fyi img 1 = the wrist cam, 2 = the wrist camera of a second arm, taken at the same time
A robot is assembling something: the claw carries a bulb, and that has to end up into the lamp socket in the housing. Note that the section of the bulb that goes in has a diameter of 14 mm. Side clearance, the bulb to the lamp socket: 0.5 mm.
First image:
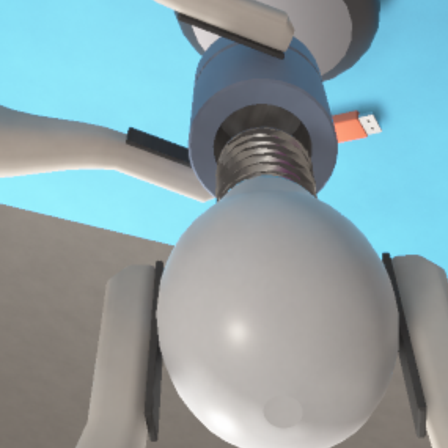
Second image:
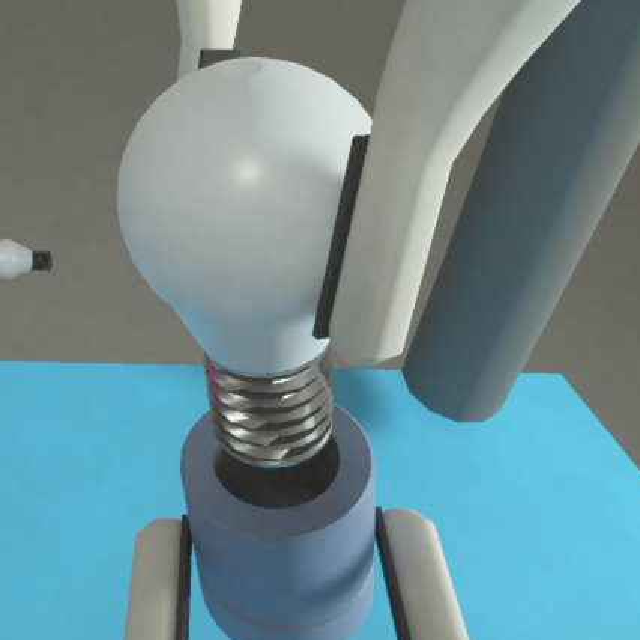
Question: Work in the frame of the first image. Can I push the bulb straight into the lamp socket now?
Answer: Yes. It's lined up and straight, so guide it straight in.
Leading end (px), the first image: (264, 167)
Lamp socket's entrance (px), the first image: (262, 149)
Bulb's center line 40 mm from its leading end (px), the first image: (281, 388)
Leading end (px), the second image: (272, 422)
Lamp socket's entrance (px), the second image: (275, 455)
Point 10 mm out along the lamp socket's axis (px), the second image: (269, 392)
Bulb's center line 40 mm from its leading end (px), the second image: (244, 97)
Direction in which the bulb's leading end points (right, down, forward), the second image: [0.13, 0.86, 0.50]
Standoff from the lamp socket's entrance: 5.3 mm
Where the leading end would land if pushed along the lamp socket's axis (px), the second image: (275, 455)
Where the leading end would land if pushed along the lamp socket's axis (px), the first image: (262, 149)
